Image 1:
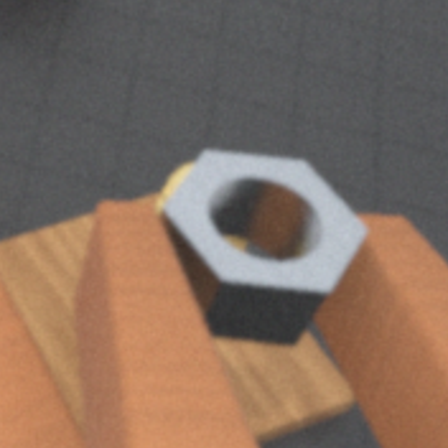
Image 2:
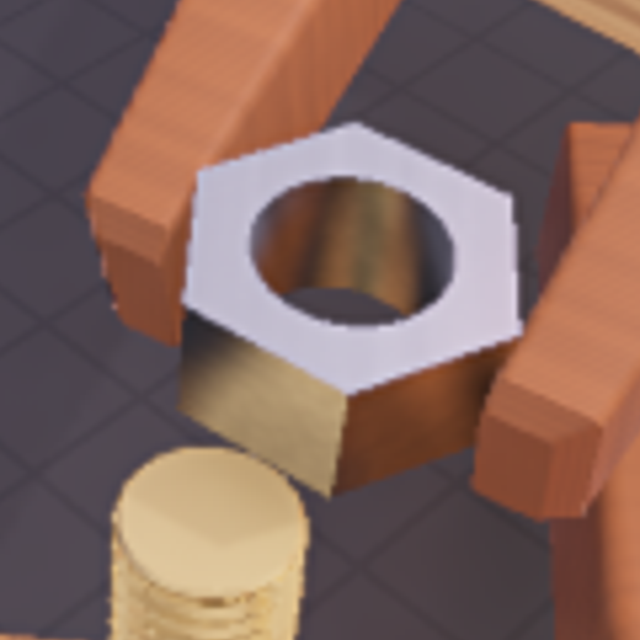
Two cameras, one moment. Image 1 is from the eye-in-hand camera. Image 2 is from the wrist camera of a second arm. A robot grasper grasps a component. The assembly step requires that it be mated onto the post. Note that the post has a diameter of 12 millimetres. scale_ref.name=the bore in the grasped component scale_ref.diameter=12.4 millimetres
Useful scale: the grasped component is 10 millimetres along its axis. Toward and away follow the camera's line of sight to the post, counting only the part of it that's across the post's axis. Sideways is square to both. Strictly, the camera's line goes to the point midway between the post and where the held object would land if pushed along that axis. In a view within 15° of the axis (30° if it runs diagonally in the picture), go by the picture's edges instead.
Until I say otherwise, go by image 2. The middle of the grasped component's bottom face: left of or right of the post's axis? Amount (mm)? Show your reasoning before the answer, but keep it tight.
Leading end at (334, 358), post at (209, 516)
Gap along the axis ≈ 2.0 mm
Pushed straight on, it lands at (332, 380)
Its miss has a component of 108.8 px right
Scale that way ≈ 16.16 px/mm
Offset = 108.8 / 16.16 = 6.7 mm
=> right, 6.7 mm
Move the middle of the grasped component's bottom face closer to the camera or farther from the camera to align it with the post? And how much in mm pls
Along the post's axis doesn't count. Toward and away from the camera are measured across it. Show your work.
Image 2: leading end at (334, 358), post at (209, 516)
Image 1: leading end at (234, 277), post at (217, 196)
Let g be the gap along the axis, d the offset away from image 2's camera, and s the offset to the right in image 2
s ≈ 6.7 mm
In image 2 it looks 10.5 mm out along the axis: 0.62 g + 0.78 d - 0.04 s = 10.5
In image 1 it looks -7.3 mm out along the axis: 0.72 g - 0.4 d - 0.57 s = -7.3
Solving: g = 2.0 mm, d = 12.2 mm
=> closer, 12.2 mm
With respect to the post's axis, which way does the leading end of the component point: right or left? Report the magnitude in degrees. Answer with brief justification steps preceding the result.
Leading end at (334, 358)
10 mm back along its center line: (351, 251)
If it were straight, that would be at (349, 244)
The difference has a component of 3.3 px right
At about 16.89 px/mm, that's 3.3 / 16.89 = 0.2 mm
Its top leans asin(0.2 / 10) = 1° that way, so its leading end points left
=> left, 1°
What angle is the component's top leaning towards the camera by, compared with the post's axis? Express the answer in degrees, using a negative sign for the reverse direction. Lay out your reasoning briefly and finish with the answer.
If it were straight, the component would be seen about 44° from end-on
It's seen about 40° from end-on
Its top leans 44 - 40 = 4° closer to the camera, so its leading end points farther from the camera
=> +4
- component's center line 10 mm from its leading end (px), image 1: (264, 219)
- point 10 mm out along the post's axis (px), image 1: (249, 141)
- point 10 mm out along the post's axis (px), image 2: (216, 405)
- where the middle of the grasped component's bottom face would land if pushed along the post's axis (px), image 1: (227, 287)
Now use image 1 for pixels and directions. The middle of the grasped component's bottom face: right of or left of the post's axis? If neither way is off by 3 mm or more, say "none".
right
